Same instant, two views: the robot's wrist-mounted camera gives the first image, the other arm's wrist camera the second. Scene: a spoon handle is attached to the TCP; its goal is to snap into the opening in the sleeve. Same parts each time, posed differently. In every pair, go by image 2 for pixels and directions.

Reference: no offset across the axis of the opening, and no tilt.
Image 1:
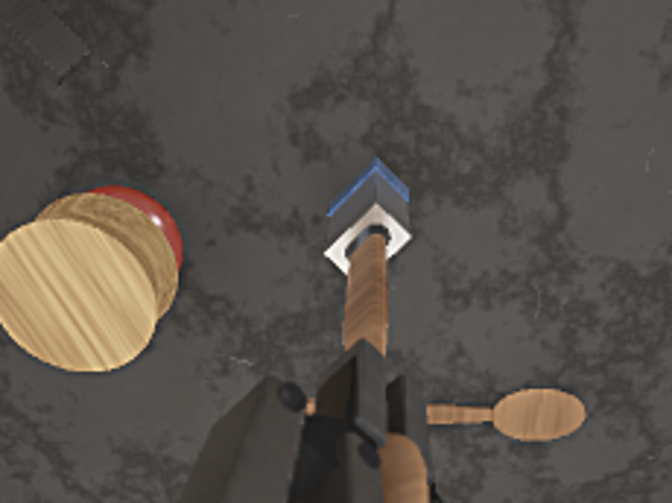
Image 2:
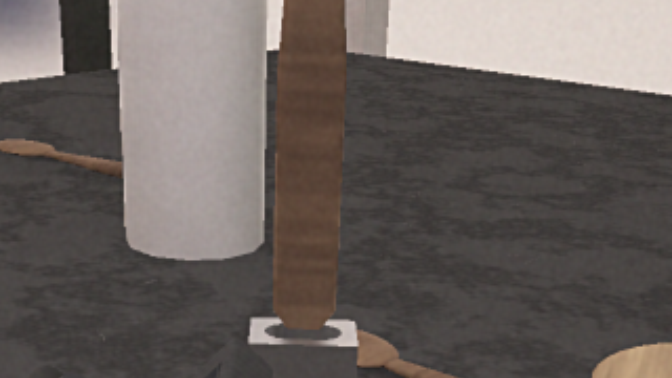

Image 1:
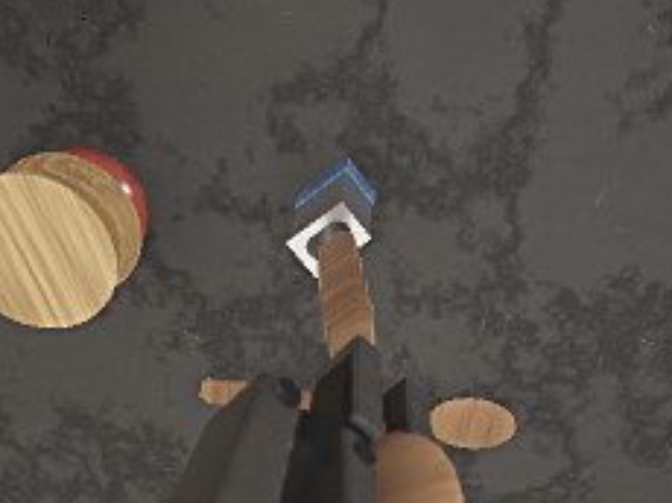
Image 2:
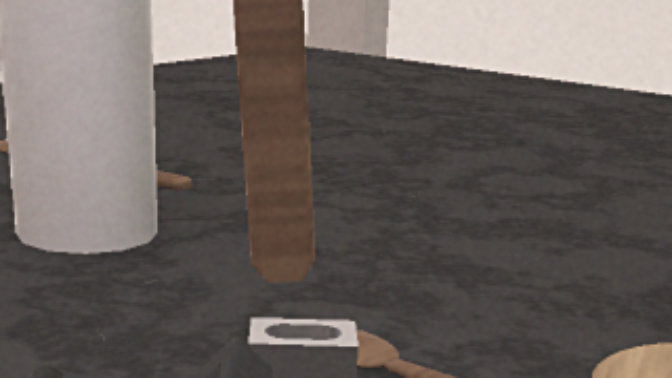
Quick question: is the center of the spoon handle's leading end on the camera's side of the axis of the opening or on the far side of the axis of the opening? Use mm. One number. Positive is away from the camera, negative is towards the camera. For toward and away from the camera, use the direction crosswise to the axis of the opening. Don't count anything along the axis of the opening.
-1.5
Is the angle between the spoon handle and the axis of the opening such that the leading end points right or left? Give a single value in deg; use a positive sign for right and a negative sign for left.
+5
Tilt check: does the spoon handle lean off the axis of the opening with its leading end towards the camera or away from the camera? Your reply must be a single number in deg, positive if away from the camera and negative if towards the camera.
-4
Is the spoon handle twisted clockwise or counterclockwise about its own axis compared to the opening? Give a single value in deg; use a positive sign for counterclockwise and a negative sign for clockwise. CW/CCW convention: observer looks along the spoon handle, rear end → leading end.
-2

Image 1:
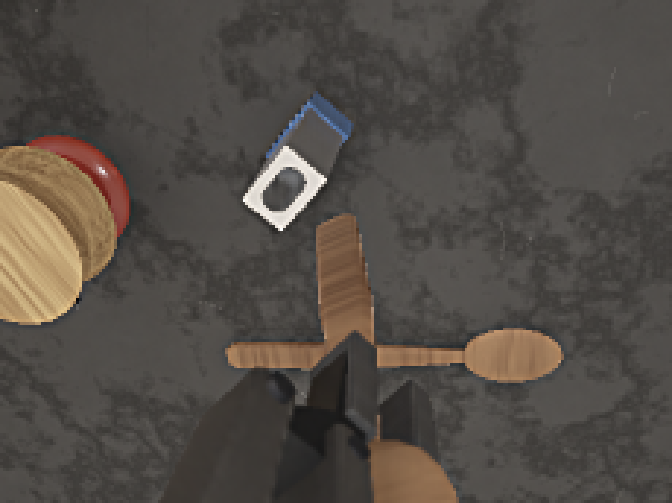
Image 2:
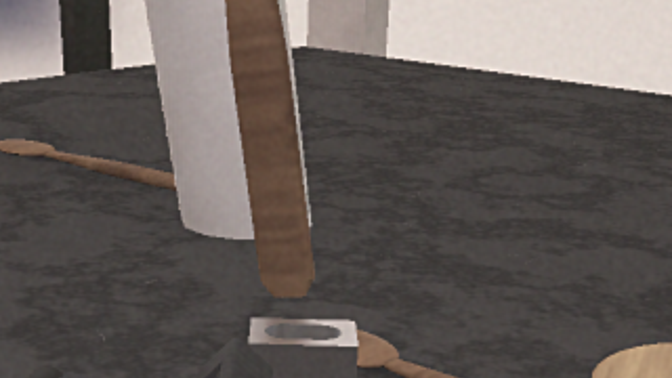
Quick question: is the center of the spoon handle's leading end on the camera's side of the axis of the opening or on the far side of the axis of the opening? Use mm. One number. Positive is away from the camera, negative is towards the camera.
+18.4
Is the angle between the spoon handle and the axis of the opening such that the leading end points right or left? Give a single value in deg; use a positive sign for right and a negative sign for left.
+9
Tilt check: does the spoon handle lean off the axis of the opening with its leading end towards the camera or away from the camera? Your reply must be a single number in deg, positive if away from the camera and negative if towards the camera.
-7
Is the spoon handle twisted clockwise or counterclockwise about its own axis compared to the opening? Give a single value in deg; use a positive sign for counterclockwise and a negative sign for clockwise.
-27
